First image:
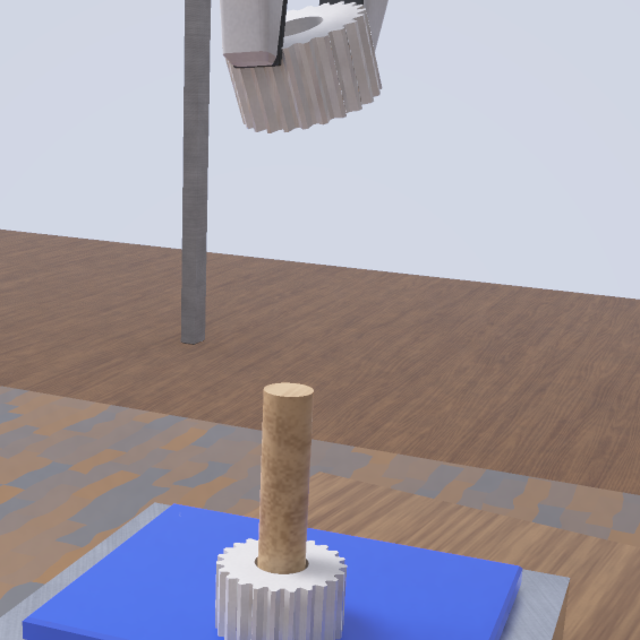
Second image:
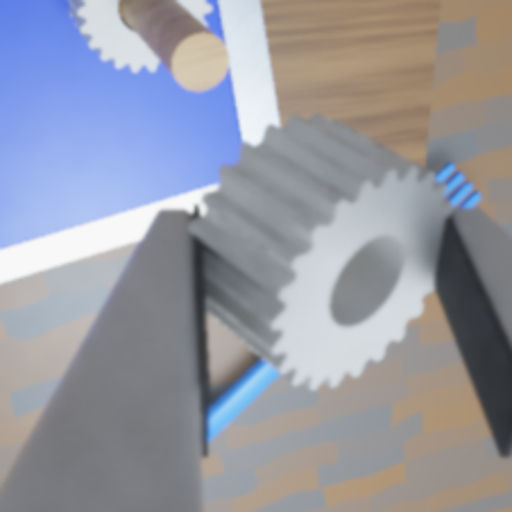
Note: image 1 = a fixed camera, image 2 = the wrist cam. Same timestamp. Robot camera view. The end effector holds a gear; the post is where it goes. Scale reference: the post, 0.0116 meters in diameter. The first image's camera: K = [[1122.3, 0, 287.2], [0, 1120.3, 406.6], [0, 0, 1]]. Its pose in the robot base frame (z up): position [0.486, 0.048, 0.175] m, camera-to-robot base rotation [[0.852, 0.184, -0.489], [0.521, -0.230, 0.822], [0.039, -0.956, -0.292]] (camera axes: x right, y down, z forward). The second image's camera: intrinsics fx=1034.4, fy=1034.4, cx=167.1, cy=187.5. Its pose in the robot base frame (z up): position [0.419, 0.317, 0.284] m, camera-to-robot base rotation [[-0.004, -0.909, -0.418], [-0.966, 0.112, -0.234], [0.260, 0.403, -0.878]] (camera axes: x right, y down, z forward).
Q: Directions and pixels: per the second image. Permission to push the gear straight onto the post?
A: No. Swing the gear's back end 21 deg left and 6 deg up in the image, pivoting on its leading end. Shift the gear 8 mm right and 2 mm up in the image. Then push it straight on.
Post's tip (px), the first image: (288, 389)
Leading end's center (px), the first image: (312, 104)
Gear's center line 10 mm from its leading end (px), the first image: (301, 60)
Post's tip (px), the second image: (200, 62)
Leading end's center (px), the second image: (276, 219)
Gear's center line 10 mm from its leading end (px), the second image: (327, 254)
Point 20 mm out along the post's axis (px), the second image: (234, 96)
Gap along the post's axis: 63 mm
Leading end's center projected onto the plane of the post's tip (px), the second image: (158, 76)
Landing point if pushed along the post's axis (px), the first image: (300, 380)
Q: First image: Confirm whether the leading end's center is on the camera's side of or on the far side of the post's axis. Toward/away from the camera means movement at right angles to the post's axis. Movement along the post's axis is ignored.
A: Far side
